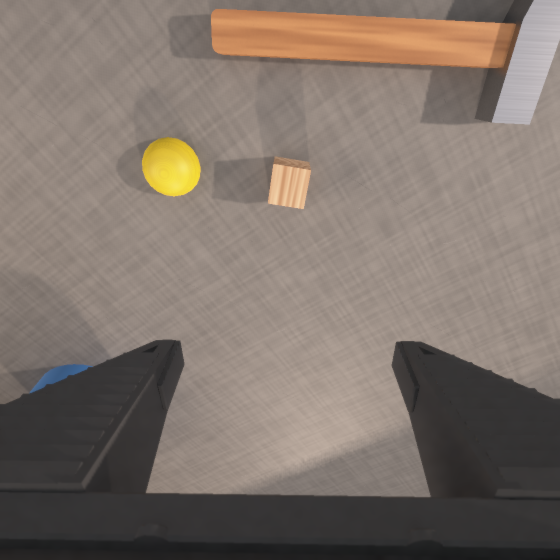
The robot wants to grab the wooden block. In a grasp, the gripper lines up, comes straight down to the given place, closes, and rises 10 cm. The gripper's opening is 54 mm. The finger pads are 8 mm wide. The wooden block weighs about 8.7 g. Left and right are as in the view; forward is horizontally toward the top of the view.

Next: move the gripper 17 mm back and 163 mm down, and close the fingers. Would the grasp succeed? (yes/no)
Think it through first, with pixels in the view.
Open fingertips: [247, 211] and [327, 211]
Their height above the table: 18 mm
Way in: clear.
The fingers overlap it by 7 mm from their tips.
They only catch its edge, so the first finger pushes it aside.
Answer: no

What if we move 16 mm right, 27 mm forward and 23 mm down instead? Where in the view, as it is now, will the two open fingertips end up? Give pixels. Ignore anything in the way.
[248, 223] and [445, 223]

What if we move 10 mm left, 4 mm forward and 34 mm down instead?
[177, 274] and [338, 274]

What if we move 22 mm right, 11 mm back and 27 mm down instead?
[273, 324] and [435, 325]

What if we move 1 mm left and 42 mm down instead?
[210, 274] and [361, 275]

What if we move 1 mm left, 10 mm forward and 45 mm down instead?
[208, 245] and [361, 245]

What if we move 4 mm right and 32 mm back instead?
[210, 434] and [390, 436]

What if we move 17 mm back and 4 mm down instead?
[194, 388] and [381, 390]
